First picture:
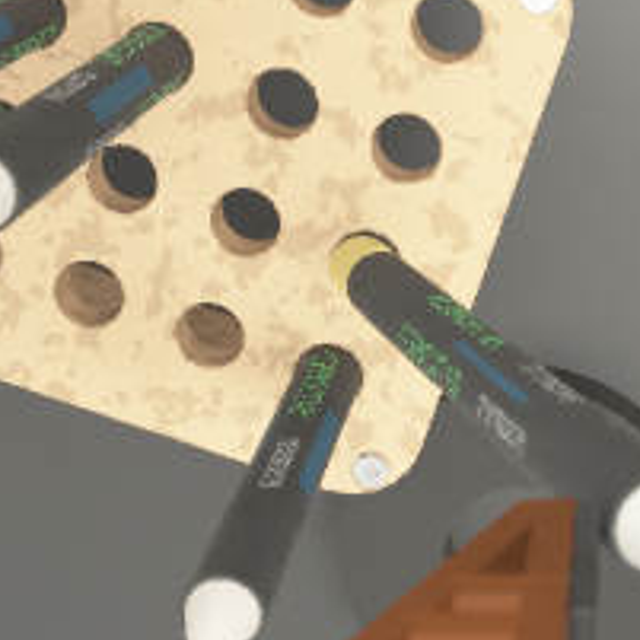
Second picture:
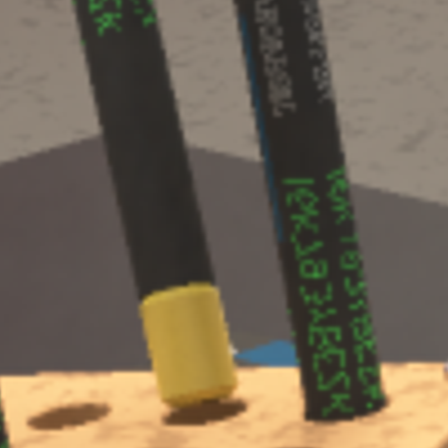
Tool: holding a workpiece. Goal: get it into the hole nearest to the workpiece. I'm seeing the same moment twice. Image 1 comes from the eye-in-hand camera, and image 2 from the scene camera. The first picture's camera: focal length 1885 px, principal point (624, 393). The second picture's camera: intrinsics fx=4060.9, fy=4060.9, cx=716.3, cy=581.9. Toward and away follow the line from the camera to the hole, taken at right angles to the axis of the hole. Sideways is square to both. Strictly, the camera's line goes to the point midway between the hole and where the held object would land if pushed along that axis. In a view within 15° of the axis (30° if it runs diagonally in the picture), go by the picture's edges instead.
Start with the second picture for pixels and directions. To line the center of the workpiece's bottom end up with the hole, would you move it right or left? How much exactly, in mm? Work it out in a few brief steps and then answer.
Leading end at (201, 402), hole at (205, 411)
Gap along the axis ≈ 1.3 mm
Pushed straight in, it lands at (203, 413)
Its miss has a component of 2.0 px left
Scale that way ≈ 9.17 px/mm
Offset = 2.0 / 9.17 = 0.2 mm
Answer: right, 0.2 mm

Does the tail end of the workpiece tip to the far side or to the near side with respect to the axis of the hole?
far side

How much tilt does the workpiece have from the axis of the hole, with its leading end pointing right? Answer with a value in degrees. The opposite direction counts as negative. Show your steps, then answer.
Leading end at (201, 402)
30 mm back along its center line: (142, 134)
If it were straight, that would be at (152, 137)
The difference has a component of 9.6 px left
At about 9.3 px/mm, that's 9.6 / 9.3 = 1.0 mm
Its tail end leans asin(1.0 / 30) = 2° that way, so its leading end points right
Answer: +2

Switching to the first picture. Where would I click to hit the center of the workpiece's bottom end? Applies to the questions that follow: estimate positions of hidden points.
(359, 267)

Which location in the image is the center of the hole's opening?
(366, 265)

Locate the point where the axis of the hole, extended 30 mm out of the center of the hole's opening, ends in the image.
(333, 334)

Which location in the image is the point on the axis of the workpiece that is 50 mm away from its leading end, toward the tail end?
(456, 350)

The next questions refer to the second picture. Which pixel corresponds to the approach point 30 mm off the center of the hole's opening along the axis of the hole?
(156, 147)

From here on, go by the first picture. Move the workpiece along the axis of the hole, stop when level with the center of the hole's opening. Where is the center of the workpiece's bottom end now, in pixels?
(361, 264)

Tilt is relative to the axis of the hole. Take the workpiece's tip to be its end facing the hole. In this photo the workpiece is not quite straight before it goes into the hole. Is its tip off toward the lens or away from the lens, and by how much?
Away from the lens, 13°

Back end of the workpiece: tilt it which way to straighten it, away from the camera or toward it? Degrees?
Away from the camera, 13°
